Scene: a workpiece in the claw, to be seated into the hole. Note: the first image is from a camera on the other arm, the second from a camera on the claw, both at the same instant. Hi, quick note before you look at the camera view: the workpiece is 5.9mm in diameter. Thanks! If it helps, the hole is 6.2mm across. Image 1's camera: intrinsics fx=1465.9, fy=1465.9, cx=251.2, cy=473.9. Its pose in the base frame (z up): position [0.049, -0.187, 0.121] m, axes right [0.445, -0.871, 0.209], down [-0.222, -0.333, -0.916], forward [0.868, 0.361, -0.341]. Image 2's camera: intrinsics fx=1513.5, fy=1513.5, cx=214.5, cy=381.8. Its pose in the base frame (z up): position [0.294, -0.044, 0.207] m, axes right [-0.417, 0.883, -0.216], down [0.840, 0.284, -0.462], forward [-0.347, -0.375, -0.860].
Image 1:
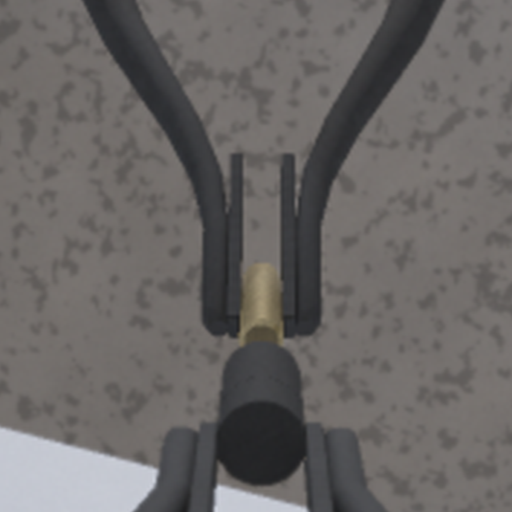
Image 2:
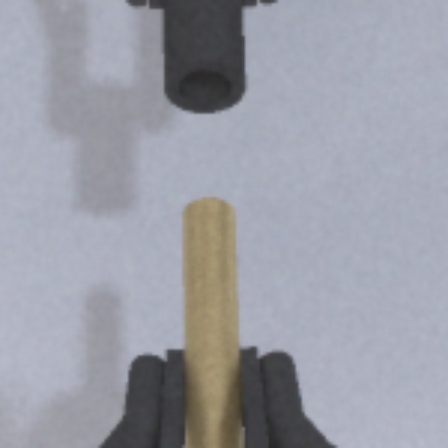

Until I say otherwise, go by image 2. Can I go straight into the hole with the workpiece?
Yes. It's lined up and straight, so slide it straight in.
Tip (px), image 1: (261,341)
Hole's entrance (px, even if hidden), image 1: (261,379)
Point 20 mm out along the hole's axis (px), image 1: (261,336)
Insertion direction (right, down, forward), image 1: [-0.01, 0.34, -0.94]
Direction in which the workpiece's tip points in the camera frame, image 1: [-0.01, 0.34, -0.94]
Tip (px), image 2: (208,209)
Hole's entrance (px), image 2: (205,87)
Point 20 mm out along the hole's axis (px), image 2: (208,231)
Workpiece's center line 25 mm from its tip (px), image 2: (213,410)
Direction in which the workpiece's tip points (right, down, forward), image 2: [-0.02, -0.88, 0.48]
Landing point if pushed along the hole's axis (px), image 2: (205,87)
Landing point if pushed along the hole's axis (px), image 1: (261,378)
